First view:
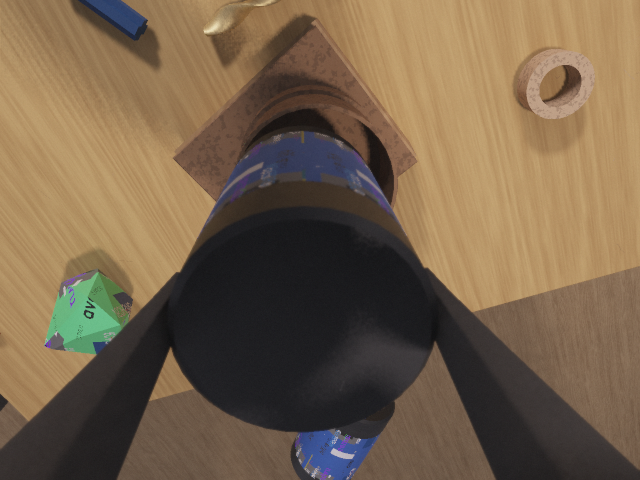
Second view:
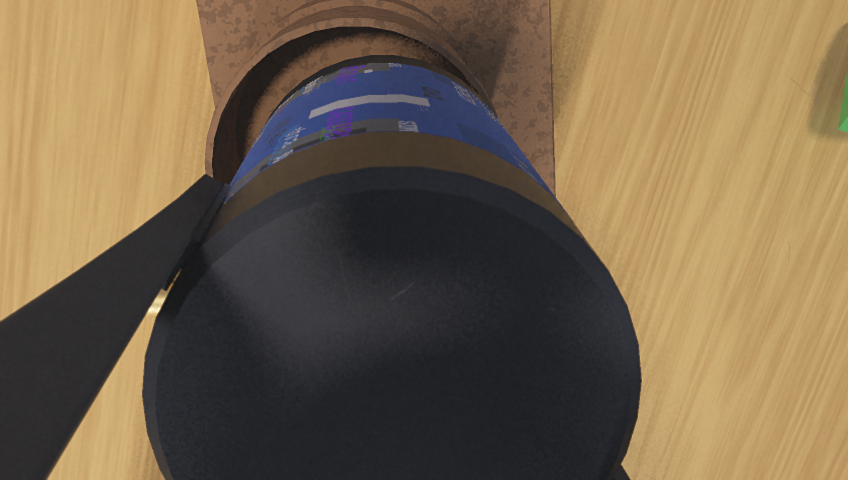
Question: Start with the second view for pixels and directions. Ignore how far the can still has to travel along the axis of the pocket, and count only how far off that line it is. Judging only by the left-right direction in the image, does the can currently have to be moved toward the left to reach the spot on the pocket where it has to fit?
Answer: Yes
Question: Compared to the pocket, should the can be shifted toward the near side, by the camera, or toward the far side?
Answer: Toward the near side, 1.7 mm.
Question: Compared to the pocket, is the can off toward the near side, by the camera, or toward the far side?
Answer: Toward the far side, 1.7 mm.
